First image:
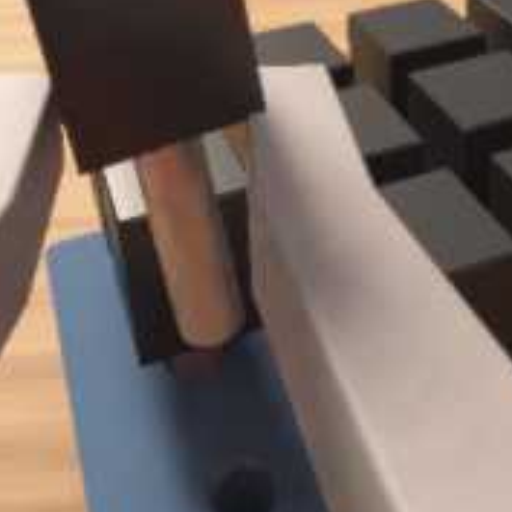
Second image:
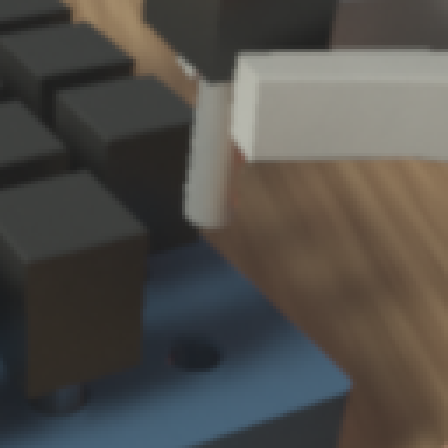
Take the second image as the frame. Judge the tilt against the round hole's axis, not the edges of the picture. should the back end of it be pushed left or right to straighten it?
left

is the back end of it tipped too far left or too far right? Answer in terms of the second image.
right

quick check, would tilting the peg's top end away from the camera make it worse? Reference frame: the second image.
no

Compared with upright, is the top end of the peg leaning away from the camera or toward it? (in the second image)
toward

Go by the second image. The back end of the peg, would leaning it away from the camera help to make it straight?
Yes

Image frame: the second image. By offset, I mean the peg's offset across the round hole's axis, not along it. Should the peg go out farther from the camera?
Yes

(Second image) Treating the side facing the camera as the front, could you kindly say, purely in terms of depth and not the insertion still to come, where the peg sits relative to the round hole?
In front of it
